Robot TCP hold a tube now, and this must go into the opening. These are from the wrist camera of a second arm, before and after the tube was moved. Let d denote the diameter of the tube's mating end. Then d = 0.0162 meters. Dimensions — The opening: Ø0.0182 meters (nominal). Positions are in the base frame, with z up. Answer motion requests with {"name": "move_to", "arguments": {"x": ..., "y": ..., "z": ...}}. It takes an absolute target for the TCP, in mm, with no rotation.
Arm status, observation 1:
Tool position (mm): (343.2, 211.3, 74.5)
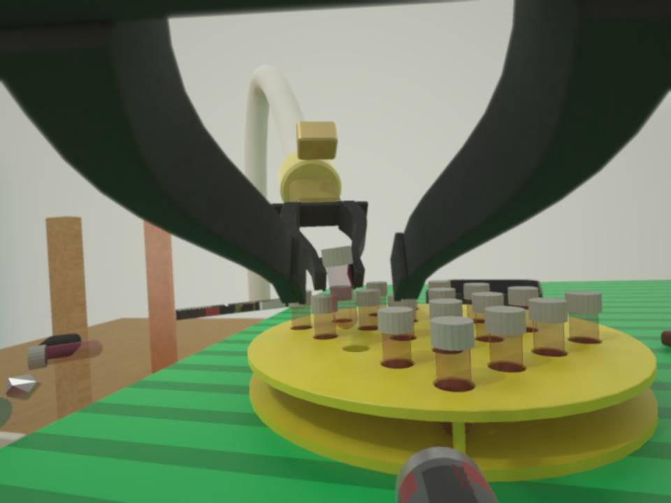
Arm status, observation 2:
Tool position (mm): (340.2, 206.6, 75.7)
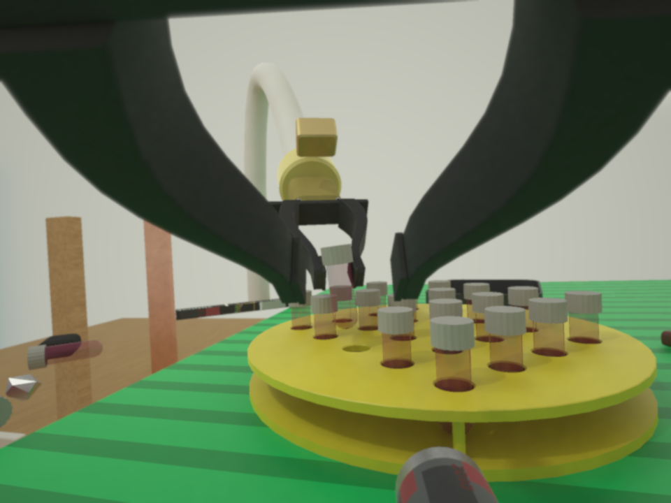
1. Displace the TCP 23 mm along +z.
{"name": "move_to", "arguments": {"x": 340.2, "y": 206.6, "z": 98.7}}
